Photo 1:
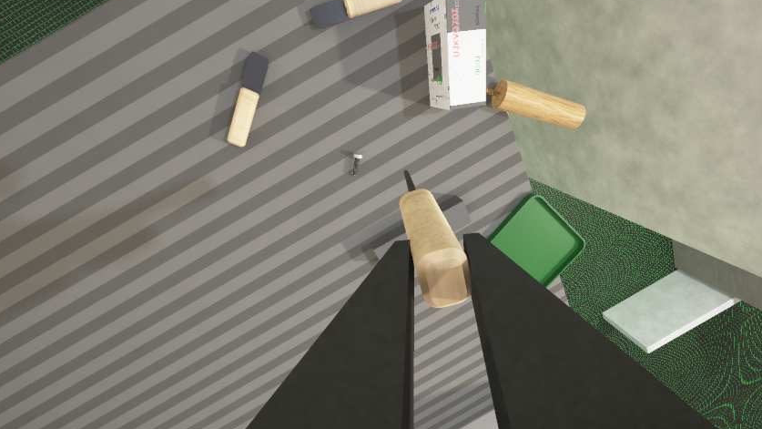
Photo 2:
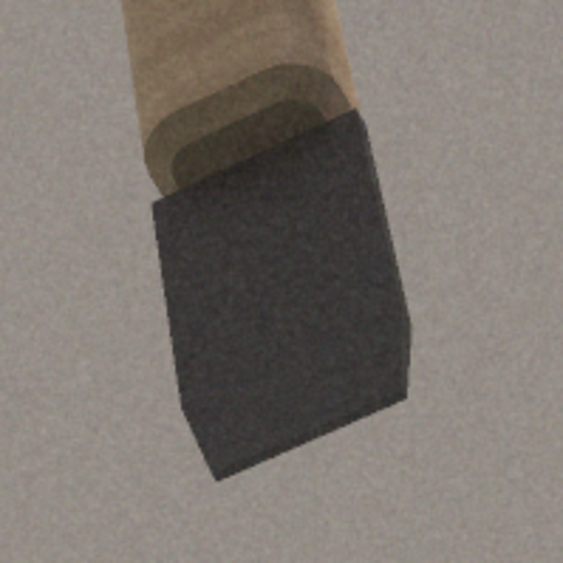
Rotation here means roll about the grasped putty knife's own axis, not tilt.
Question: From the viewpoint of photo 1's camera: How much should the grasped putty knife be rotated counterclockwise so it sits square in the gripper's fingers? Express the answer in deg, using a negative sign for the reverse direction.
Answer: -6
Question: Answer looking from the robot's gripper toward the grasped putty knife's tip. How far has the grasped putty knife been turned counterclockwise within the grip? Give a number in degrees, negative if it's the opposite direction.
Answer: 6
